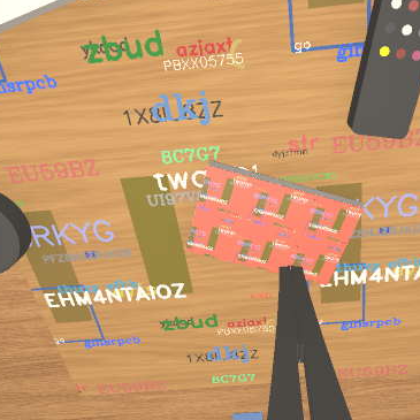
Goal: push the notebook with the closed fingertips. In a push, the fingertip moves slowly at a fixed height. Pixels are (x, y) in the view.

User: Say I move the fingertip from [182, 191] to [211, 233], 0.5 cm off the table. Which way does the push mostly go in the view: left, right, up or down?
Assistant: down

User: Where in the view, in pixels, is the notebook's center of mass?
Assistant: [271, 226]

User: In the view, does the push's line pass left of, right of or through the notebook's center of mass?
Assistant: Left of it

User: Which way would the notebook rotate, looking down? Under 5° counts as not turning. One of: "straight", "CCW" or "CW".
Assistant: CCW
